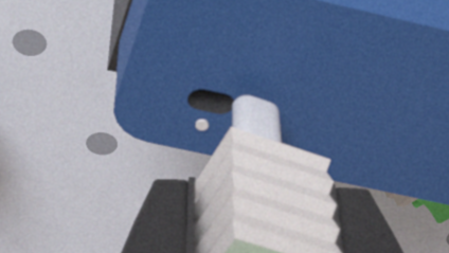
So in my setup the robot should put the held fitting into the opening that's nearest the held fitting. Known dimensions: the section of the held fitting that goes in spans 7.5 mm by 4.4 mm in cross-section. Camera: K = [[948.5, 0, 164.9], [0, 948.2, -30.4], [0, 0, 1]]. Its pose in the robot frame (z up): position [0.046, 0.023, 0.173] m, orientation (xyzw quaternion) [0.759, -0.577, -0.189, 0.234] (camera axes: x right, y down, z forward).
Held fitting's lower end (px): (255, 108)
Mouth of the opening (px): (211, 101)
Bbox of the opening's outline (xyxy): [187, 88, 234, 114]
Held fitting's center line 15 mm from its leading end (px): (258, 182)
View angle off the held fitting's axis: 44°
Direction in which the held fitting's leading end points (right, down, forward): [0.05, -0.58, 0.81]
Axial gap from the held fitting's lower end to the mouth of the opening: 3.4 mm
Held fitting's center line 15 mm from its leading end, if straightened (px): (261, 181)

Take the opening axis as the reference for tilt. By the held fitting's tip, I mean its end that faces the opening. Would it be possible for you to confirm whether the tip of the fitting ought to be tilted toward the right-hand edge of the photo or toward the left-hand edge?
It ought to be tilted toward the left-hand edge.

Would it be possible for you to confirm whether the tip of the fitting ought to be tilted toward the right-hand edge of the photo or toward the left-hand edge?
It ought to be tilted toward the left-hand edge.

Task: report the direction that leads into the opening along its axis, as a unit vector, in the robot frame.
[0.00, 0.00, -1.00]

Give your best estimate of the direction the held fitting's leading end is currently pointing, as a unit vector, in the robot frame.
[0.02, -0.02, -1.00]

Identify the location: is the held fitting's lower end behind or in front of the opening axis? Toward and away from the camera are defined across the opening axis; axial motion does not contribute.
In front

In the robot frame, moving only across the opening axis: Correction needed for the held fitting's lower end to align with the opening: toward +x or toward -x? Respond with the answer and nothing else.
-x

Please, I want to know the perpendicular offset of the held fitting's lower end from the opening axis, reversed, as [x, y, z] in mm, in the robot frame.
[-3.5, 6.1, 0.0]

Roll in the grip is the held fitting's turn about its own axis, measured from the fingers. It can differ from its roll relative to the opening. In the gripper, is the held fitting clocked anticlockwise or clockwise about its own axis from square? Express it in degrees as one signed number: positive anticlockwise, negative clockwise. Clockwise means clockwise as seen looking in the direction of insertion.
-21

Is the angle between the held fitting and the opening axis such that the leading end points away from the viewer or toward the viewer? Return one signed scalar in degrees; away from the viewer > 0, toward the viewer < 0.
-1

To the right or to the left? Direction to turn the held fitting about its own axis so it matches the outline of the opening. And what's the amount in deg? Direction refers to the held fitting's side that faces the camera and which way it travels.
Left, 7°

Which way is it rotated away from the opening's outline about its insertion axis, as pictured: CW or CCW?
CW
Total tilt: 2°
